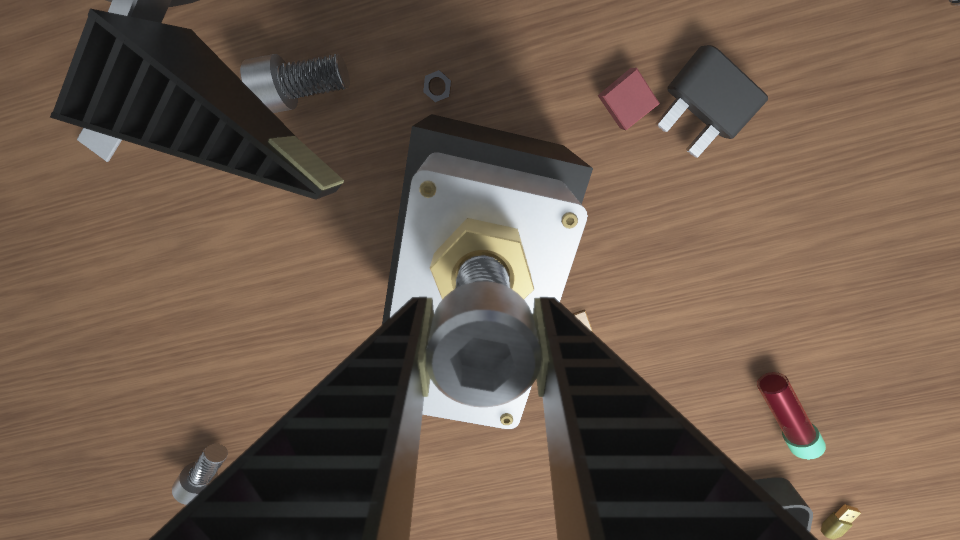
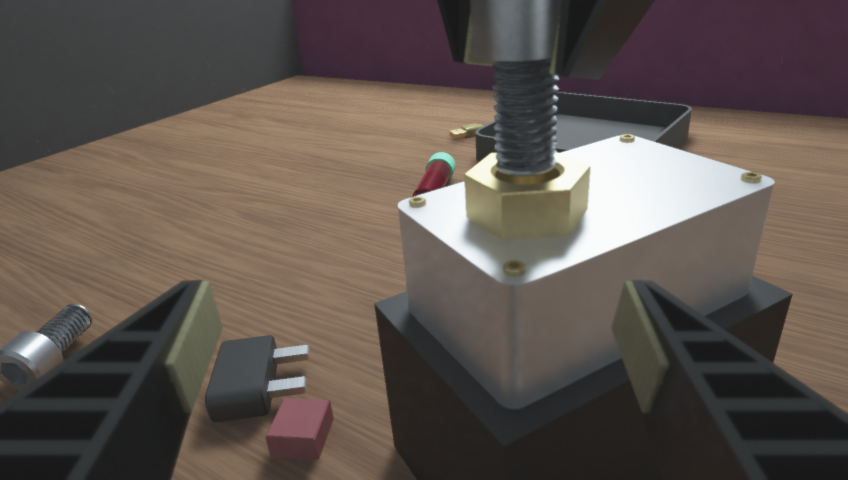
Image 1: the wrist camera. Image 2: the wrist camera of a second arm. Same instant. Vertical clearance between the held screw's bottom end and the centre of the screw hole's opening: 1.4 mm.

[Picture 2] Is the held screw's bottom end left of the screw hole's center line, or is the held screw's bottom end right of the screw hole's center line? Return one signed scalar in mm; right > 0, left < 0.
-0.5
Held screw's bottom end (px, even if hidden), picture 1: [482, 278]
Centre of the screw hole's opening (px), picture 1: [482, 279]
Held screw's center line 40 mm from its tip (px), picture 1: [483, 352]
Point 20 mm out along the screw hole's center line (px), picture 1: [482, 310]
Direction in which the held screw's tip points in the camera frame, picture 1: [-0.01, -0.39, 0.92]
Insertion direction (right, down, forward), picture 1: [0.00, -0.40, 0.92]
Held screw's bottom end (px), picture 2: [525, 165]
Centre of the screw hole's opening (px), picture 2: [527, 169]
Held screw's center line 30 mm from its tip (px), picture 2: [525, 46]
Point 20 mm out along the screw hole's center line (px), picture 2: [528, 93]
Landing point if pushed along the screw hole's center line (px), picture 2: [525, 170]
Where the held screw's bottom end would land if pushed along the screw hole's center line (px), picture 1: [482, 276]

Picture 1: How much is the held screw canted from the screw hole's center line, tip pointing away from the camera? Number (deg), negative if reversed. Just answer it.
+1
